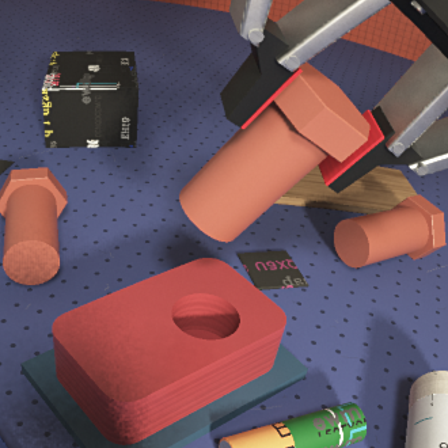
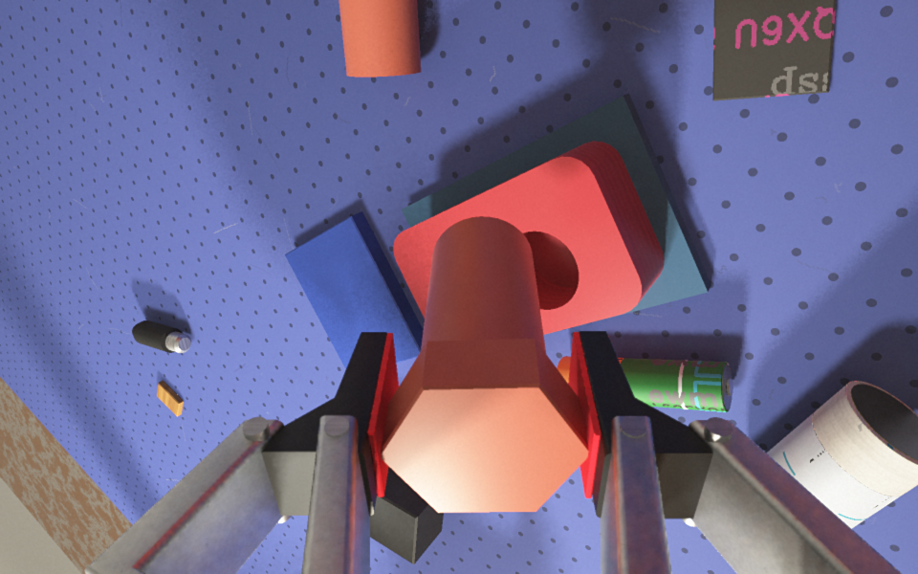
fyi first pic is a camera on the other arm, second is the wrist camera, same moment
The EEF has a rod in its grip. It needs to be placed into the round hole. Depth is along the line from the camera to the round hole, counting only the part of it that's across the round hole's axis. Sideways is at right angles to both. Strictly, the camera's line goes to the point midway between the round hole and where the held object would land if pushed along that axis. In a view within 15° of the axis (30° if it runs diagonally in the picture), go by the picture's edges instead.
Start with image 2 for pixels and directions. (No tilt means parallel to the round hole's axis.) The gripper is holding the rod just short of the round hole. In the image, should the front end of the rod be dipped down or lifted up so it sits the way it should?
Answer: down

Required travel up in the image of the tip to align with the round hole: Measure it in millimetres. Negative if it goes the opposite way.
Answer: -13.7

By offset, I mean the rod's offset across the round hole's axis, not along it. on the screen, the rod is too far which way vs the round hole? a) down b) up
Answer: b

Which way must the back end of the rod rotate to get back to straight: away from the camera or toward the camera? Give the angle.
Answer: Away from the camera, 16°

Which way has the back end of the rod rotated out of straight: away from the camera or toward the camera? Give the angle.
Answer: Toward the camera, 16°

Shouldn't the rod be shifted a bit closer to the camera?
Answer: No

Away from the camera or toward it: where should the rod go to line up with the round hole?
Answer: Away from it
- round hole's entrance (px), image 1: [205, 315]
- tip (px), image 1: [208, 213]
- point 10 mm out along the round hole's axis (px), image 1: [208, 298]
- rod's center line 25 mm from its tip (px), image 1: [248, 175]
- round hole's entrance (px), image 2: [539, 271]
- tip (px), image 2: [482, 260]
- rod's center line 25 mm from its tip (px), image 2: [482, 311]
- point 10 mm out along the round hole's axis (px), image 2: [527, 281]
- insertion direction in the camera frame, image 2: [0.53, -0.36, 0.77]
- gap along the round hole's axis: 40.7 mm
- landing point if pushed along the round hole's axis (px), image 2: [540, 222]
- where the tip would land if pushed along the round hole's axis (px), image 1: [197, 288]
